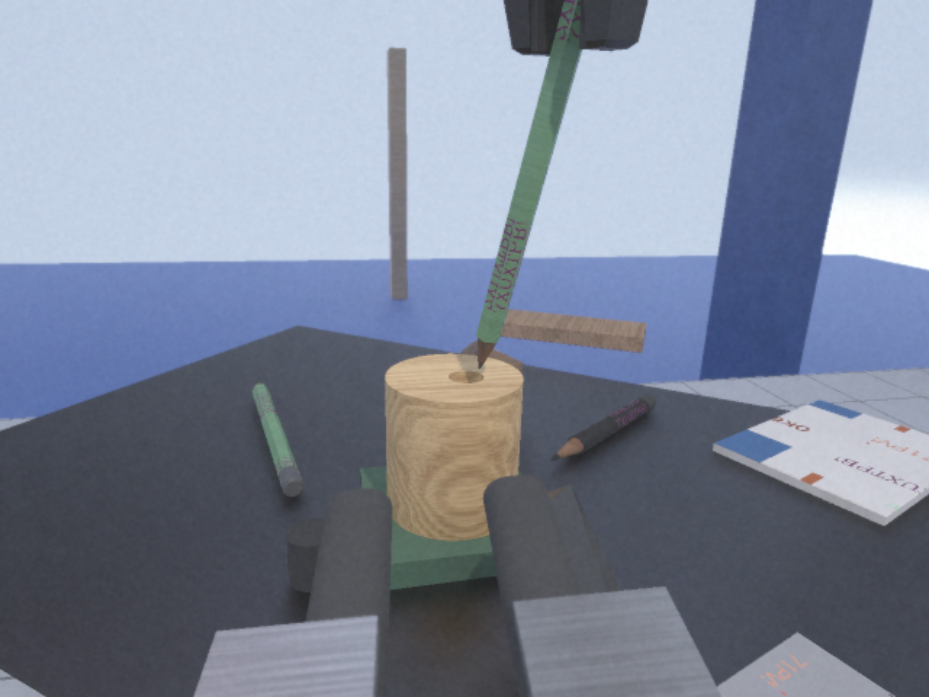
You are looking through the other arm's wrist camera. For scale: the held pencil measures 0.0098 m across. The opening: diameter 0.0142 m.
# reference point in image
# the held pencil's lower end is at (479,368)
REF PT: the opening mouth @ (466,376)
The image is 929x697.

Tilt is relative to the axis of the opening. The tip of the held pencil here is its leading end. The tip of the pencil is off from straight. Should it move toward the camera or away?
toward

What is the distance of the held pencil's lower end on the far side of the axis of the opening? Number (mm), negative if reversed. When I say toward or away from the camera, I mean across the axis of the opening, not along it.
-0.9

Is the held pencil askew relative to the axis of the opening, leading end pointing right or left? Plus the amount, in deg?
Left, 12°

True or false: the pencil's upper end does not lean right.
false

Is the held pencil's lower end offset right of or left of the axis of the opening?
Right

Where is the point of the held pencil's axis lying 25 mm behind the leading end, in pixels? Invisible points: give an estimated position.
(494,313)

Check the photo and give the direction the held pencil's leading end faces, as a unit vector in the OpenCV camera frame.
[-0.22, 0.85, 0.48]

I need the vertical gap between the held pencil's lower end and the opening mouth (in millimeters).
4.1 mm

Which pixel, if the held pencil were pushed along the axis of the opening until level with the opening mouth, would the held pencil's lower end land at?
(479,378)

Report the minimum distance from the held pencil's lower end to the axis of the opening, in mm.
5.2 mm
